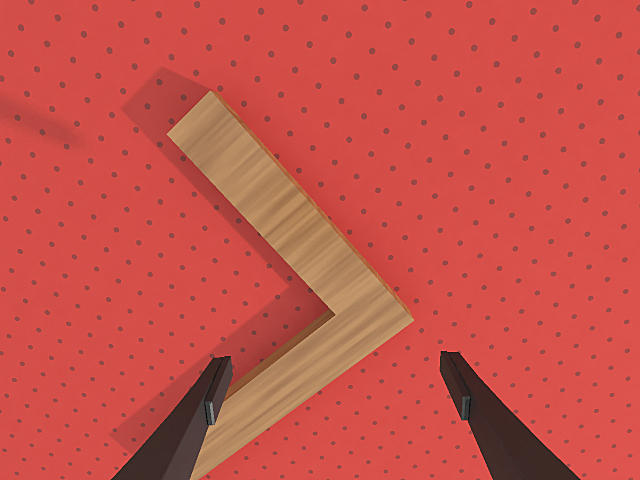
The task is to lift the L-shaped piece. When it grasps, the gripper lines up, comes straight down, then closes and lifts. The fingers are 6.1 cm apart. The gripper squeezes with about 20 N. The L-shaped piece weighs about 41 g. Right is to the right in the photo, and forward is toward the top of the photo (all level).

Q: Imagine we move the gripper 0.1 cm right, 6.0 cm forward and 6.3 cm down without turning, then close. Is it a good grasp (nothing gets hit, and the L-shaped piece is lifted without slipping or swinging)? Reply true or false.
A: false

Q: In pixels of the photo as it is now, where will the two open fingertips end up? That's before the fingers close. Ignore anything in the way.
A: (260, 146) and (413, 140)

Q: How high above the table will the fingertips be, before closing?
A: 0.7 cm
